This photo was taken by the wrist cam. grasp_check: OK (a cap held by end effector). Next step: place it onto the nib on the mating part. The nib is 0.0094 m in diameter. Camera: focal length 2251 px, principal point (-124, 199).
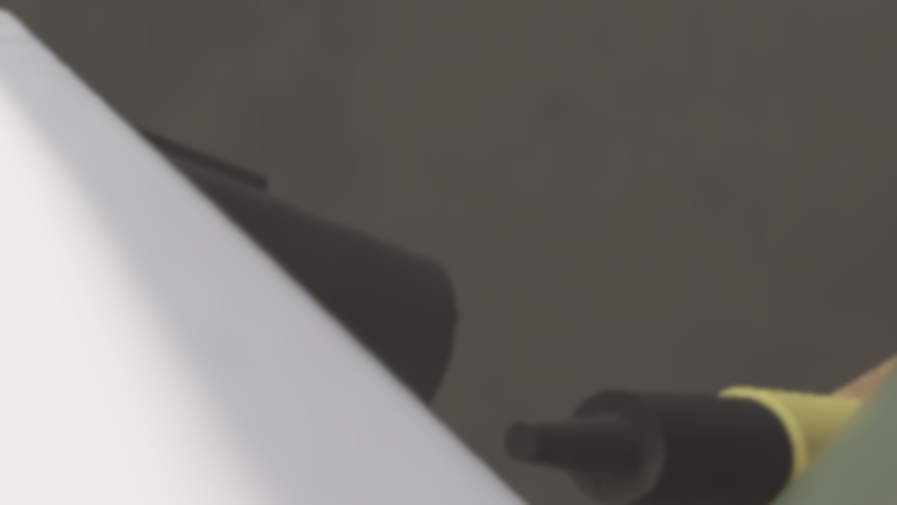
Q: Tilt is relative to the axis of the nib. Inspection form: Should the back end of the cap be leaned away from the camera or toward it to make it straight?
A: The back end should be leaned 17.7° toward the camera.
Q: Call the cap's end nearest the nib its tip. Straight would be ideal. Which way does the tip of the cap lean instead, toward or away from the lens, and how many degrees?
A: Toward the lens, 17.7°
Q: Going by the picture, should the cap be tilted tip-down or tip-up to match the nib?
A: tip-up
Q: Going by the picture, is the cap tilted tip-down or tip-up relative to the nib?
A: tip-down
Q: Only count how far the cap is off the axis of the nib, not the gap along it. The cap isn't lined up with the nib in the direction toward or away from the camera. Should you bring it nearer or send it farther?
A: Nearer
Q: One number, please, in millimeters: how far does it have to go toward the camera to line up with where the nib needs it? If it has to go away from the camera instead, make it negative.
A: +2.2 mm
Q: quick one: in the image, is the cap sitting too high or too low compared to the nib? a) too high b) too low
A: a
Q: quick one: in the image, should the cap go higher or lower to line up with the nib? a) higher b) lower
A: b
